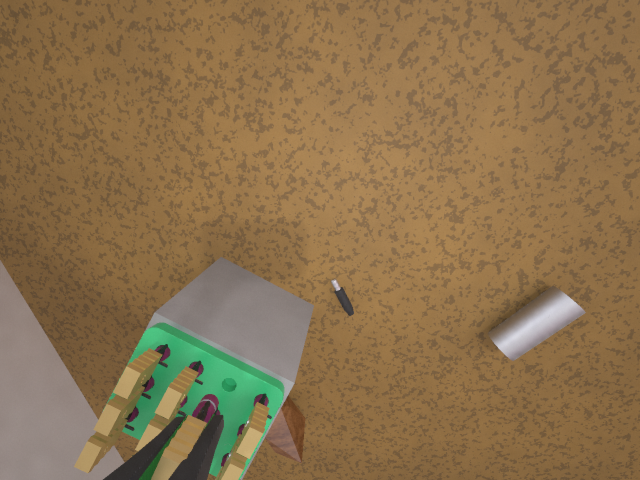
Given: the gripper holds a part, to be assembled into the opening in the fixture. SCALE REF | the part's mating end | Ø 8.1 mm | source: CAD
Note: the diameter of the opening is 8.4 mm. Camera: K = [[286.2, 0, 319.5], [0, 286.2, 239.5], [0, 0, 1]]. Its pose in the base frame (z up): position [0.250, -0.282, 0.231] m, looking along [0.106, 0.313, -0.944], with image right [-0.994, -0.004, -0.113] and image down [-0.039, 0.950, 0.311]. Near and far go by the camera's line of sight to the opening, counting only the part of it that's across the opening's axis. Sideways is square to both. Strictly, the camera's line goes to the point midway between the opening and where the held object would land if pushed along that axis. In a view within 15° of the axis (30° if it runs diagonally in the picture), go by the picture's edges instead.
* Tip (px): (210, 401)
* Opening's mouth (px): (228, 385)
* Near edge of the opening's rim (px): (232, 378)
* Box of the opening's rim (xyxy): [221, 378, 236, 392]
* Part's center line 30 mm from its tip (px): (178, 454)
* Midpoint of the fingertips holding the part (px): (201, 420)
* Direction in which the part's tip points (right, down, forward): [0.00, -0.06, 1.00]
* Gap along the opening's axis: 36.3 mm
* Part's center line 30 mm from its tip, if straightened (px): (180, 453)
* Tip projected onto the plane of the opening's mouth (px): (232, 364)
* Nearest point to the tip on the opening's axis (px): (206, 428)

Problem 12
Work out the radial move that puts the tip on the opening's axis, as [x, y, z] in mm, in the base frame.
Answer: [1.5, 12.2, 3.7]

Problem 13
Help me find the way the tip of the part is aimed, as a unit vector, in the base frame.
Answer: [0.11, 0.25, -0.96]

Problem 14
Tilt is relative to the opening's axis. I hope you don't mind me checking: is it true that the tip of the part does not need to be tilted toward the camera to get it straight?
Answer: Yes

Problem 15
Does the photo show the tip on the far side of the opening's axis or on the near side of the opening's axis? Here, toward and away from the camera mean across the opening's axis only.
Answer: Near side

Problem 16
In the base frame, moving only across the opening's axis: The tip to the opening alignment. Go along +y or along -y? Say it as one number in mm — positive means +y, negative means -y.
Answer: +12.2

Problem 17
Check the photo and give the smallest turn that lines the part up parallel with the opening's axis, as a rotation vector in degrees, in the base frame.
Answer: [1, -2, 0]
